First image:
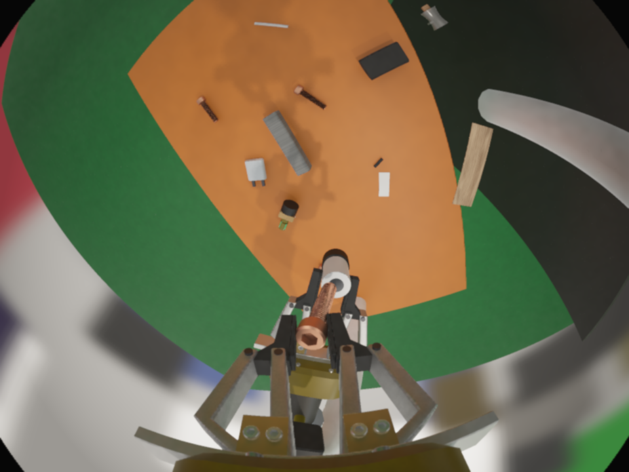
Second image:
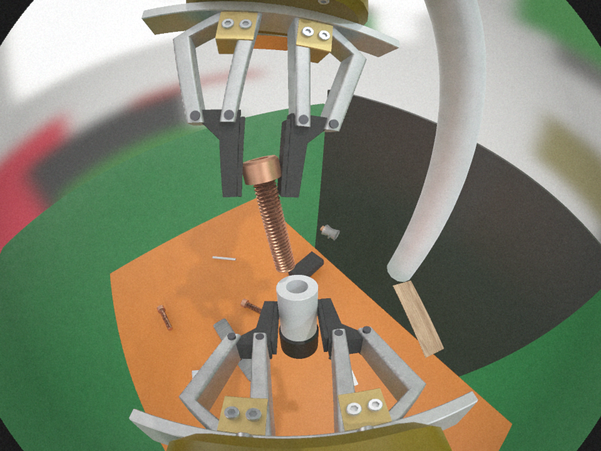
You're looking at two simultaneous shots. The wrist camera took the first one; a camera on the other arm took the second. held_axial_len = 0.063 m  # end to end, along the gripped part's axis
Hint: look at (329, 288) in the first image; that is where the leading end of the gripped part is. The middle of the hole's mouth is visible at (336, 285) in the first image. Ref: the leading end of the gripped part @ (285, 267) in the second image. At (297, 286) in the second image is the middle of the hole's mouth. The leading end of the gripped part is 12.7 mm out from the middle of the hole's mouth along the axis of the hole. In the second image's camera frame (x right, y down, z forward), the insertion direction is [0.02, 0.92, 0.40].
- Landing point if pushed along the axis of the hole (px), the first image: (329, 281)

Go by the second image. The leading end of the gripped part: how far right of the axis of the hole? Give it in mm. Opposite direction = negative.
-6.1

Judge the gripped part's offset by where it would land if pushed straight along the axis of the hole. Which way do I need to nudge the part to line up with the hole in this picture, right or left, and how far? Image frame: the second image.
Right, 6.1 mm
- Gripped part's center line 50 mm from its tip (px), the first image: (314, 326)
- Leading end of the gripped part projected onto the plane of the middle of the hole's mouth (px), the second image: (286, 284)
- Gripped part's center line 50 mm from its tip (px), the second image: (264, 184)
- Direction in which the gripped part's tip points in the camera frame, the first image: [0.24, -0.29, 0.93]
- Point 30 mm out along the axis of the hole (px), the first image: (336, 303)

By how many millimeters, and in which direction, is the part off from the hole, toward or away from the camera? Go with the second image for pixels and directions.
2.6 mm away from the camera

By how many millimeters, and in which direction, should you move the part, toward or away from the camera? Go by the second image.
2.6 mm toward the camera
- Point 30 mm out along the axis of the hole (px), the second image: (295, 242)

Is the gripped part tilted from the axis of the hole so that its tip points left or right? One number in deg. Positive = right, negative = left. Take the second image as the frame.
9.2

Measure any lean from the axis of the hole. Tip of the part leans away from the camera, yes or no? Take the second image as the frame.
Yes

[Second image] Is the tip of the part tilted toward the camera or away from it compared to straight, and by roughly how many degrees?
Away from the camera, 2.3°
